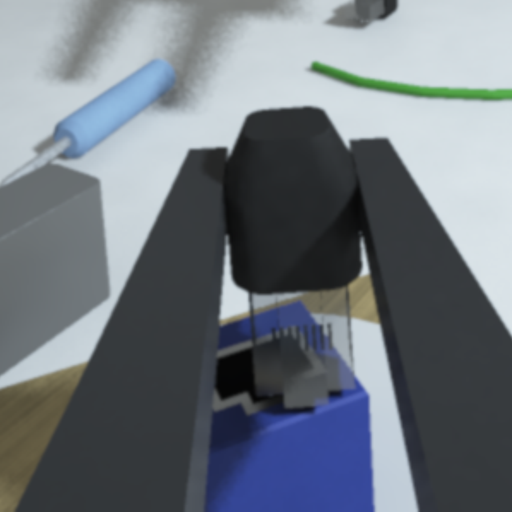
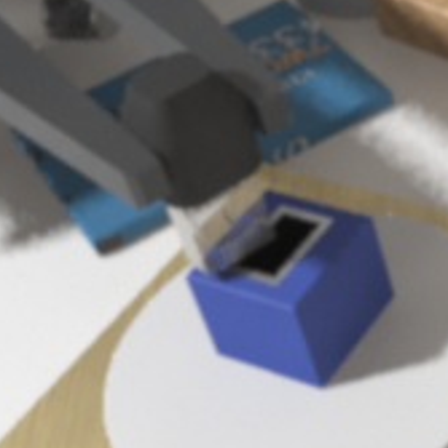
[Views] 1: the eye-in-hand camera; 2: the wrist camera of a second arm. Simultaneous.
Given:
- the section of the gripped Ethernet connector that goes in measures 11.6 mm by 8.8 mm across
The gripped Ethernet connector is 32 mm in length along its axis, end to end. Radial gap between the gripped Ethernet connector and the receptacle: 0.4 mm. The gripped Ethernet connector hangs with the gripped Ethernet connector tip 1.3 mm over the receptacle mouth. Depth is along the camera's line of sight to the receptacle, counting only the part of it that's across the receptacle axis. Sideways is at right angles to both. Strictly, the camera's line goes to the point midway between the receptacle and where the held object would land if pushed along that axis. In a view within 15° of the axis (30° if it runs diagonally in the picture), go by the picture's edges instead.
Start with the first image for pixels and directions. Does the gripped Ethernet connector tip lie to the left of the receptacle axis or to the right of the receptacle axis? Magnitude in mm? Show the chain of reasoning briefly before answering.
Leading end at (304, 373), receptacle at (258, 365)
Gap along the axis ≈ 1.3 mm
Pushed straight in, it lands at (305, 383)
Its miss has a component of 45.9 px to the right
Scale that way ≈ 8.09 px/mm
Offset = 45.9 / 8.09 = 5.7 mm
So: Right, 5.7 mm
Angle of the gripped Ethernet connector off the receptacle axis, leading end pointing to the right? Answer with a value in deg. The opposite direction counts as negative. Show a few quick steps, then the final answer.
Leading end at (304, 373)
30 mm back along its center line: (287, 140)
If it were straight, that would be at (291, 139)
The difference has a component of 3.9 px to the left
At about 8.59 px/mm, that's 3.9 / 8.59 = 0.5 mm
Its rear end leans asin(0.5 / 30) = 1° that way, so its leading end points to the right
So: 1
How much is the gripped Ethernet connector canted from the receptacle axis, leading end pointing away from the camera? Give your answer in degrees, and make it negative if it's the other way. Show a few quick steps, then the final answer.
If it were straight, the gripped Ethernet connector would be seen about 52° from end-on
It's seen about 52° from end-on
Its rear end leans 52 - 52 = 0°
So: 0
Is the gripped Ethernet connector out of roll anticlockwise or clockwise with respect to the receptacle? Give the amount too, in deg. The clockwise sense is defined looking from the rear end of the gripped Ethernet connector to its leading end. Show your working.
Across its leading end, its midline runs from (257, 377) to (352, 370)
Matched to the receptacle, that would run from (260, 389) to (347, 358)
So it's rolled about 22° clockwise
So: Clockwise, 22°
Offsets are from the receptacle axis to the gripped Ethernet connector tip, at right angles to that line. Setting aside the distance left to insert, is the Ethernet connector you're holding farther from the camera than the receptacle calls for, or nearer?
Nearer
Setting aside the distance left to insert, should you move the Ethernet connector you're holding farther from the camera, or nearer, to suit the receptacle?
Farther
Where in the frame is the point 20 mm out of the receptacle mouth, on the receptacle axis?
(248, 217)
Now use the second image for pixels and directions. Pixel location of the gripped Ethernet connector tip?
(231, 247)
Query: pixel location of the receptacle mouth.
(279, 244)
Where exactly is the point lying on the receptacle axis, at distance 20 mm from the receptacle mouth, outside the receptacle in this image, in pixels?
(243, 143)
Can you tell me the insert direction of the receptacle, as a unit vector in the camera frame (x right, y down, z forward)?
[0.13, 0.77, 0.63]
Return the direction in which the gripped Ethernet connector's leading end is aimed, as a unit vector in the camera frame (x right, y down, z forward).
[0.12, 0.77, 0.62]
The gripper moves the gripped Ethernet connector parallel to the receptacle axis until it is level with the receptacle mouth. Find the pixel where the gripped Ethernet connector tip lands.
(234, 254)
